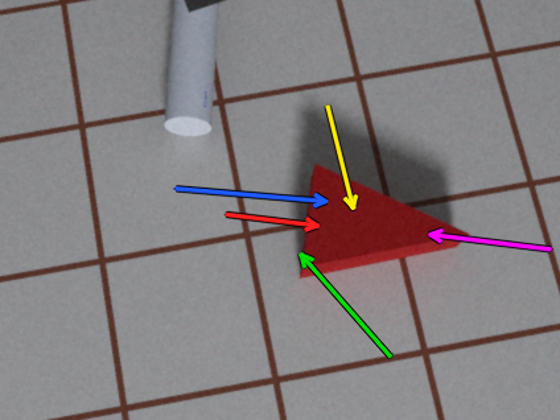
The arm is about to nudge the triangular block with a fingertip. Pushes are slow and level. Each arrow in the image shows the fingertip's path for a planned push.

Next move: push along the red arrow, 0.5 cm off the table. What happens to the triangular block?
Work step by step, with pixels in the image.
The push goes from (227, 214) to (317, 225).
In the image, it goes mostly right.
The center of mass is at (358, 228).
The push's line passes through the center of mass.
Pushing right, through the center of mass, slides it with almost no turn.
Answer: It slides along with almost no turn.
